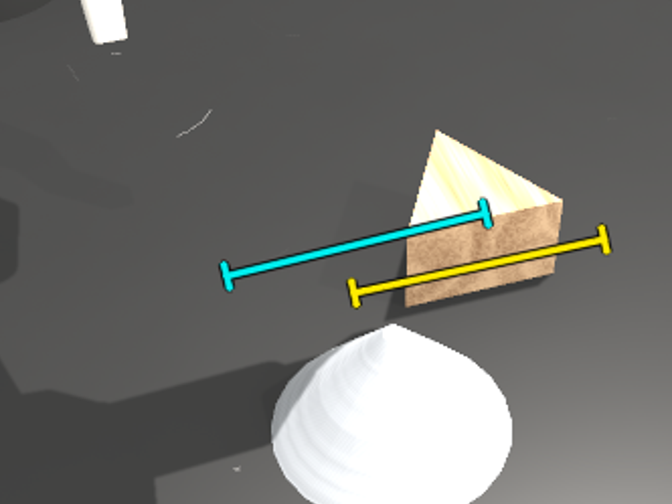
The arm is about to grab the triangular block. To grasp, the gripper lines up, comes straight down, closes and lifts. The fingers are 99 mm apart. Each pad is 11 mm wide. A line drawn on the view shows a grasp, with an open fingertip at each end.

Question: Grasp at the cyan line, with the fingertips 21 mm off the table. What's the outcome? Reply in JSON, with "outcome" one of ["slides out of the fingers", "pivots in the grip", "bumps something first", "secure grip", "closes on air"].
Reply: {"outcome": "bumps something first"}
